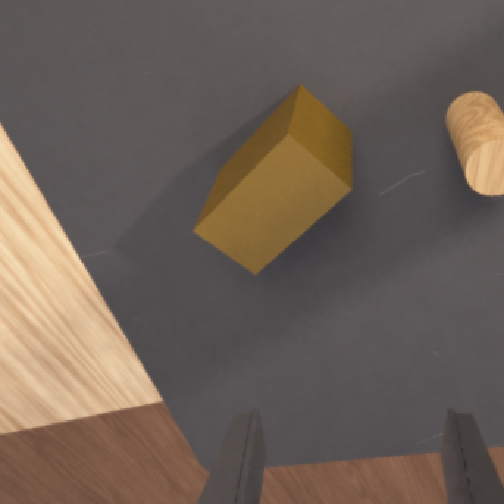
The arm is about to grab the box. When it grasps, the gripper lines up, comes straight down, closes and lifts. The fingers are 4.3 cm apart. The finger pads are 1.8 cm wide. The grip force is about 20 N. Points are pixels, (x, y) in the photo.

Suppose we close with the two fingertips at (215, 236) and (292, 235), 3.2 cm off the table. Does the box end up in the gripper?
No
